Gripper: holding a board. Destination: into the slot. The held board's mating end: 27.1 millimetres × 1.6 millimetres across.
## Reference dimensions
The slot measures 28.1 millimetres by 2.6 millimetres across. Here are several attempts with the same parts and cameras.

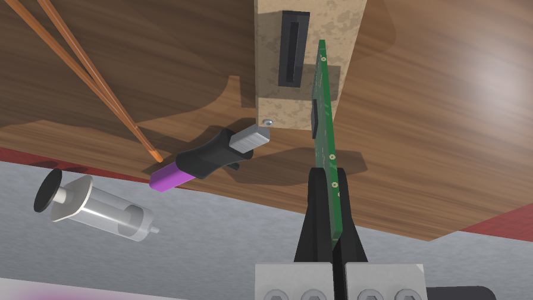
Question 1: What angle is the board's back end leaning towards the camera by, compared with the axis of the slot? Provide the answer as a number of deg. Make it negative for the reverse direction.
-2

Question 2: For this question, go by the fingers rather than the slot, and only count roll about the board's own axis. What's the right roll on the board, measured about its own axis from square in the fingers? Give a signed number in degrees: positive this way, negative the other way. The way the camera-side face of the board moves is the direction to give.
-2

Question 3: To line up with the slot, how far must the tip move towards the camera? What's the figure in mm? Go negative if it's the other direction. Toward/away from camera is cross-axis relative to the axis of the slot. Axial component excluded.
-4.5

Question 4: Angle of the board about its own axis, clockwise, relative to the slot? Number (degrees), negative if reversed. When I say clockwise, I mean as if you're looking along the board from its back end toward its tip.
-2

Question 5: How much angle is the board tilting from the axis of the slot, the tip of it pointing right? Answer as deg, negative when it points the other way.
-5

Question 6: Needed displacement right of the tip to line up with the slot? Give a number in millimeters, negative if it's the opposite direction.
-8.2

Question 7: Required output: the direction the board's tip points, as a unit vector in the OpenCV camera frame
[0.00, -0.88, 0.47]

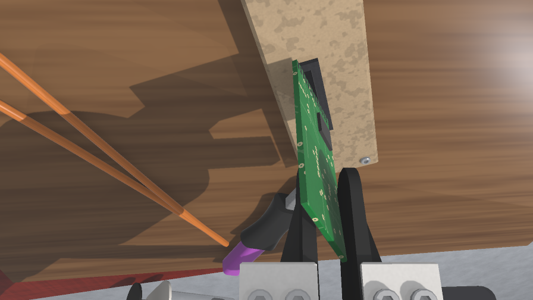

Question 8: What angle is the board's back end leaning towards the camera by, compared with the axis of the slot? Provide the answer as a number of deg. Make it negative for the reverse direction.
7

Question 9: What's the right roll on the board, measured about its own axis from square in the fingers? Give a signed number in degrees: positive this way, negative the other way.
-27

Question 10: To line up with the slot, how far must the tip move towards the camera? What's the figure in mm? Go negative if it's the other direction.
-6.8

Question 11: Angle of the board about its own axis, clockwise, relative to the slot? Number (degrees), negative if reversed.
-11

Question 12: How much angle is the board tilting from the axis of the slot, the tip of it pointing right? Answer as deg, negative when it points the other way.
5

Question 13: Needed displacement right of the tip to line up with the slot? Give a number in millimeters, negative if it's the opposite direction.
0.5

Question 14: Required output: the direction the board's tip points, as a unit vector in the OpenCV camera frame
[0.01, -0.71, 0.70]

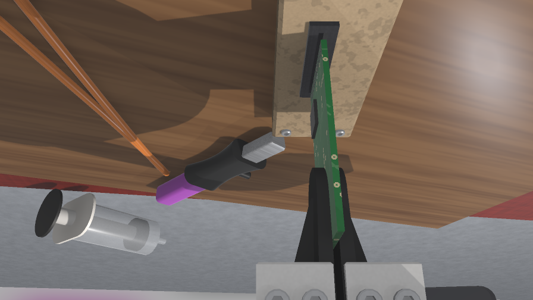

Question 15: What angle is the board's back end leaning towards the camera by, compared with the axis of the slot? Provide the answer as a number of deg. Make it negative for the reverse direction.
0

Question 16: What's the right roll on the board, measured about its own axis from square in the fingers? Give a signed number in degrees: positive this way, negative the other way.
0

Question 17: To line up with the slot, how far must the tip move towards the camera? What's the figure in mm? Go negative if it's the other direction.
0.0

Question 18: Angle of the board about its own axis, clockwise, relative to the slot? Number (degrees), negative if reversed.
0

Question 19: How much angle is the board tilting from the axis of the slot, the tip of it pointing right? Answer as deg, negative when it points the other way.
0

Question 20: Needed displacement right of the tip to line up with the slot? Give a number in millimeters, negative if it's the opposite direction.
0.0

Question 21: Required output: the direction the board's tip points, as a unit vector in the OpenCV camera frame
[0.00, -0.88, 0.47]

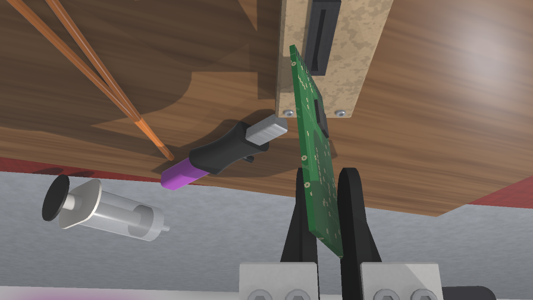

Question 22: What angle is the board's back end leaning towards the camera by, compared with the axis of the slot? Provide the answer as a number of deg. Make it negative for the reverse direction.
2

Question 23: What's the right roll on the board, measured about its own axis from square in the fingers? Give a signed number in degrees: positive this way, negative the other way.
-24

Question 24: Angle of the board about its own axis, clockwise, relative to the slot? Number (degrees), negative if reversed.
-24

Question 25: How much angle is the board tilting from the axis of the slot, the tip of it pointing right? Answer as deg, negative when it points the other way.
-3

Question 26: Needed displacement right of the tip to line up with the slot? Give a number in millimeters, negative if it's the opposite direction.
4.6

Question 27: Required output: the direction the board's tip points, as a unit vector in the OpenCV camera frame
[-0.05, -0.86, 0.50]
